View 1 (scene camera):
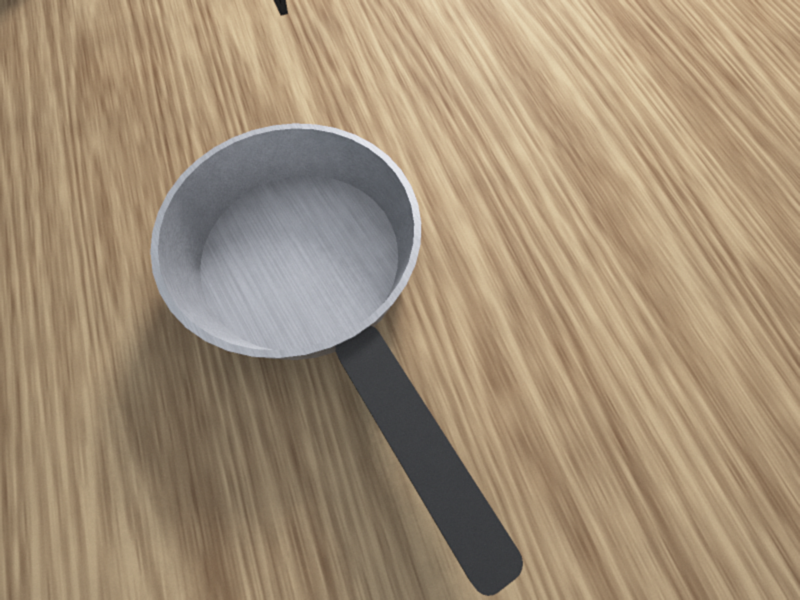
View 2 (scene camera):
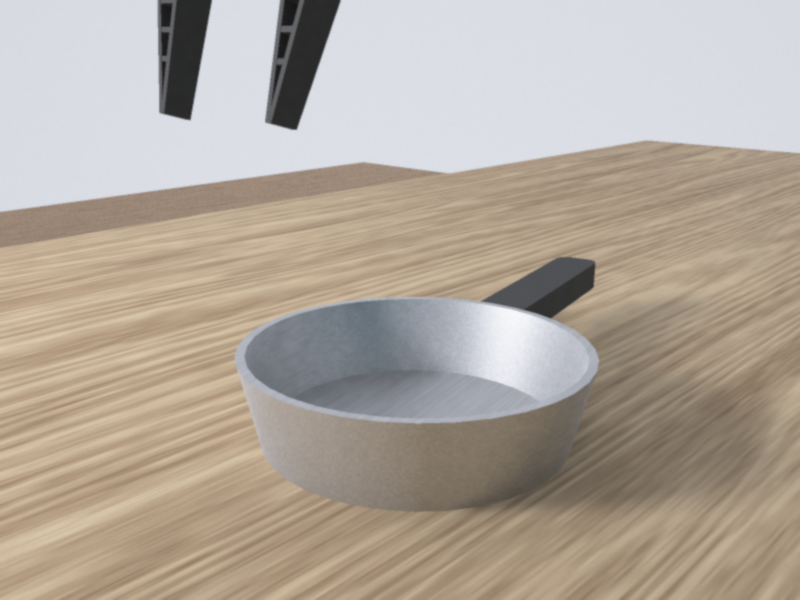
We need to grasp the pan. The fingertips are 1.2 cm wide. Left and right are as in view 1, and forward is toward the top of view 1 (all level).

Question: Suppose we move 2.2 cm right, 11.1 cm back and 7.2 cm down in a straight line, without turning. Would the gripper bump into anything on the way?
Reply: No
